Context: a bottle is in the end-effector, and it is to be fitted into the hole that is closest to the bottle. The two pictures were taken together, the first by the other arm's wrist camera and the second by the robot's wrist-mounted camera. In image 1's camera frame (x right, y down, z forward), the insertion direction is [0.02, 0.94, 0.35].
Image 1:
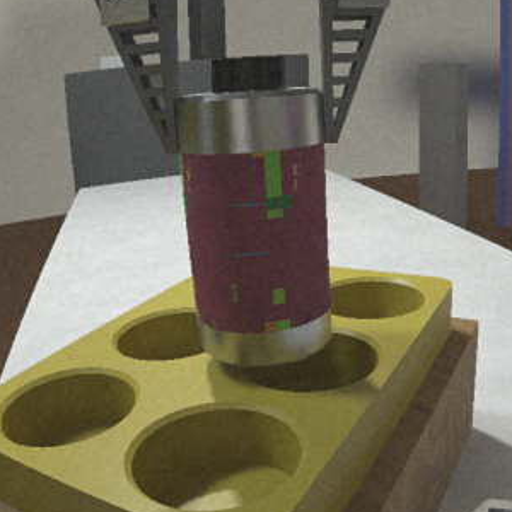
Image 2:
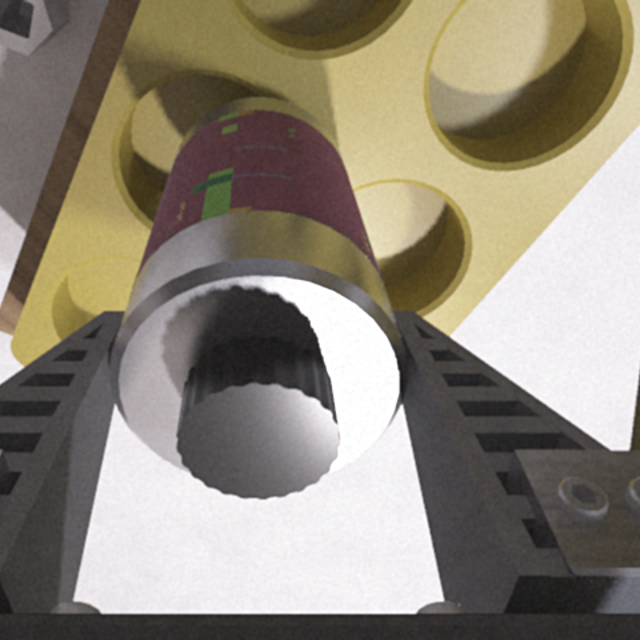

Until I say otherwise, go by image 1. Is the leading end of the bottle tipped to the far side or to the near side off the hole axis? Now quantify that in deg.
0.0 deg
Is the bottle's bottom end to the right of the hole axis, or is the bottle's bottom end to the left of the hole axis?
left
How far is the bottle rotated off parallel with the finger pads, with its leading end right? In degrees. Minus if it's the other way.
0.0
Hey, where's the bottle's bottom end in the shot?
[266, 338]
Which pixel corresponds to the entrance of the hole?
[310, 355]
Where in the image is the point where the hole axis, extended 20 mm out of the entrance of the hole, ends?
[307, 309]
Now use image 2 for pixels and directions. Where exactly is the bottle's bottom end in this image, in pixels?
[258, 183]
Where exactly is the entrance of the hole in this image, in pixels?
[205, 167]
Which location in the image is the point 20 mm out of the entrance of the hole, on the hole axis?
[199, 192]
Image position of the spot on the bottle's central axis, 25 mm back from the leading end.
[258, 219]
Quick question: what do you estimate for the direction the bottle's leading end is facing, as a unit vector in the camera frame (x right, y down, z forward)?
[0.00, -0.57, 0.82]
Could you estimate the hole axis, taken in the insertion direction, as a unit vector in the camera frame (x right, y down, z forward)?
[0.00, -0.57, 0.82]
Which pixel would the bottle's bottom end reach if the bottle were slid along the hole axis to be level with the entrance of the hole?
[258, 174]
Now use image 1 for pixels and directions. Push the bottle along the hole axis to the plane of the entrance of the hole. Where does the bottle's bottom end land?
[268, 355]
